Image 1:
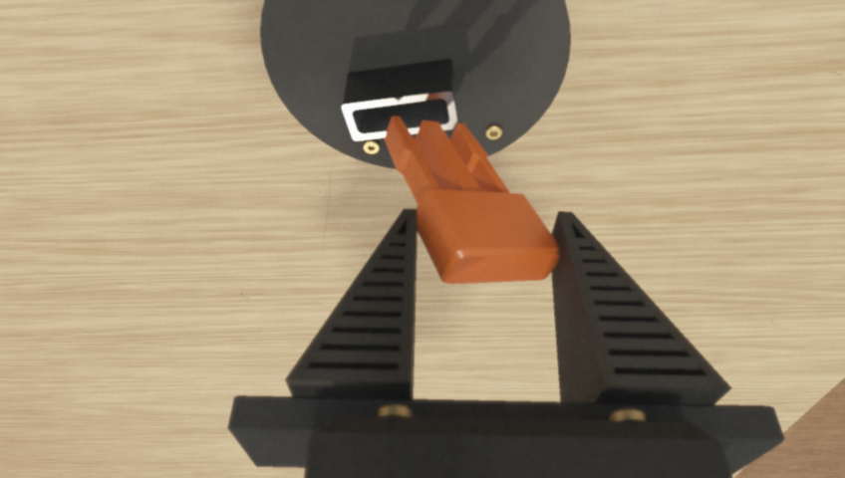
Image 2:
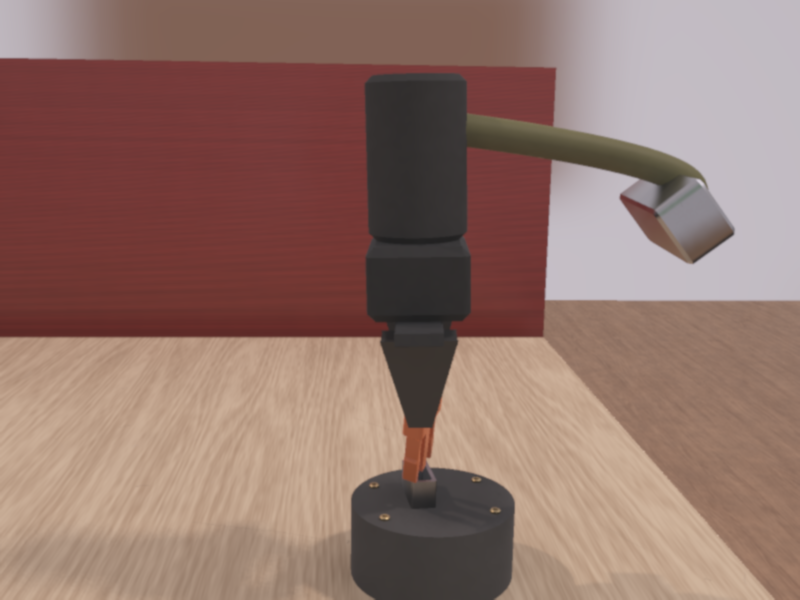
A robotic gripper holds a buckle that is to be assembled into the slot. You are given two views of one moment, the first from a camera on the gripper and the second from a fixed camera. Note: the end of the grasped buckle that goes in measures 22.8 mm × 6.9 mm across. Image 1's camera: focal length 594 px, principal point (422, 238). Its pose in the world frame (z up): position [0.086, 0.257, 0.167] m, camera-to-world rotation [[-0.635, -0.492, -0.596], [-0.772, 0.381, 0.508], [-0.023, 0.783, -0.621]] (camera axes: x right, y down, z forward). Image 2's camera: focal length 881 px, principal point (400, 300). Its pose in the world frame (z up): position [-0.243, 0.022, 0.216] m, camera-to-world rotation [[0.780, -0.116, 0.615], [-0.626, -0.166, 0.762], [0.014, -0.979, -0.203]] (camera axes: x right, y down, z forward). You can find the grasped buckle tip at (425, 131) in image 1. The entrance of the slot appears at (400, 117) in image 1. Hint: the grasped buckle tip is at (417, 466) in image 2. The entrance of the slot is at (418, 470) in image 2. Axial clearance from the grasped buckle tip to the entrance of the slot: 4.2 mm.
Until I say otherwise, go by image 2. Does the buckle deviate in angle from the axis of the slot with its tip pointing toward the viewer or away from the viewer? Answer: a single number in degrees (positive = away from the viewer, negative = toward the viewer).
21

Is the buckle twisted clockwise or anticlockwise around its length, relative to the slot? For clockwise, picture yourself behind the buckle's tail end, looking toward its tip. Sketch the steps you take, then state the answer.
Across its tip, its midline runs from (410, 464) to (423, 469)
Matched to the slot, that would run from (409, 467) to (424, 466)
So it's rolled about 31° clockwise
=> Clockwise

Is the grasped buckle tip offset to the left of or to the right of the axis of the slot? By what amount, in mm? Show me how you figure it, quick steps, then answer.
Tip at (417, 466), slot at (418, 470)
Gap along the axis ≈ 4.2 mm
Pushed straight in, it lands at (416, 475)
Its miss has a component of 1.8 px to the left
Scale that way ≈ 2.09 px/mm
Offset = 1.8 / 2.09 = 0.9 mm
=> Left, 0.9 mm

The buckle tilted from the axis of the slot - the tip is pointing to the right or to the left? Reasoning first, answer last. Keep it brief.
Tip at (417, 466)
20 mm back along its center line: (420, 435)
If it were straight, that would be at (417, 426)
The difference has a component of 2.8 px to the right
At about 2.15 px/mm, that's 2.8 / 2.15 = 1.3 mm
Its tail end leans asin(1.3 / 20) = 4° that way, so its tip points to the left
=> Left

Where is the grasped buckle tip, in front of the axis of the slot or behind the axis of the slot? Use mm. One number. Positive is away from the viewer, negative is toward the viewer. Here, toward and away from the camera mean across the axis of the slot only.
-6.3

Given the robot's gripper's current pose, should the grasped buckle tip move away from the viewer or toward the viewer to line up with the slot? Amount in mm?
Away, 6.3 mm

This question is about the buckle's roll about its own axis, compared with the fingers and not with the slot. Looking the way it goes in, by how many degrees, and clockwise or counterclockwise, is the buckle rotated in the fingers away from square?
It's rotated 20° clockwise away from square.

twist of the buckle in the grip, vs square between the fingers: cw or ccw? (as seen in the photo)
cw
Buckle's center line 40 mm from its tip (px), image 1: (491, 244)
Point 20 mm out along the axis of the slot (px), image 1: (396, 173)
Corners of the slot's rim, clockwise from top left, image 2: (405, 461), (422, 460), (432, 479), (414, 480)
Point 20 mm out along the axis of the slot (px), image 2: (419, 430)
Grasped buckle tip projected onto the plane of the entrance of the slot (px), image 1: (425, 120)
